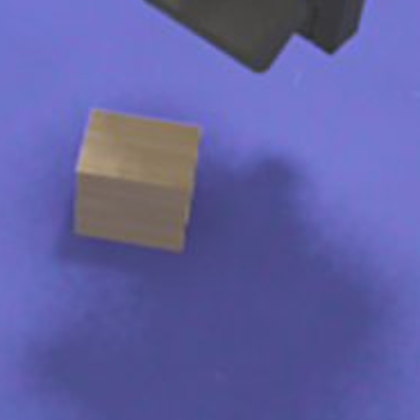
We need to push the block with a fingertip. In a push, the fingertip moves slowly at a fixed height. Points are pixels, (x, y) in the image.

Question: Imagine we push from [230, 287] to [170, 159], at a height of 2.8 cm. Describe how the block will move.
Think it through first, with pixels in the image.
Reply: In the image, it goes mostly up.
The center of mass is at [136, 180]. Projected to the push's height, it's at [137, 171].
The push's line passes right of the center of mass.
Pushing up, right of the center of mass, turns it counterclockwise.
Answer: It slides, and turns counterclockwise by about 40° (seen from above).
